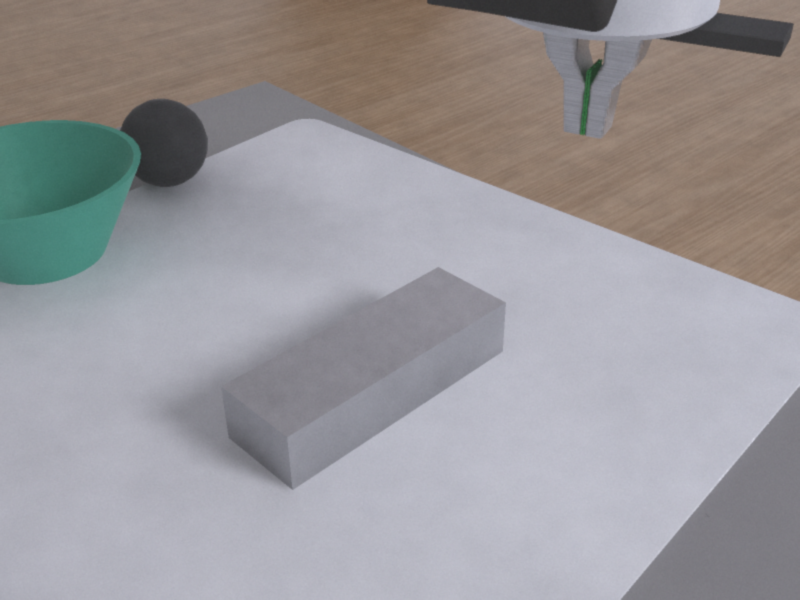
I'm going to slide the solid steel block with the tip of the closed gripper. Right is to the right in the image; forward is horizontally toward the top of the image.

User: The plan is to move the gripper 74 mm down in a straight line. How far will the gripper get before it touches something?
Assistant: All the way
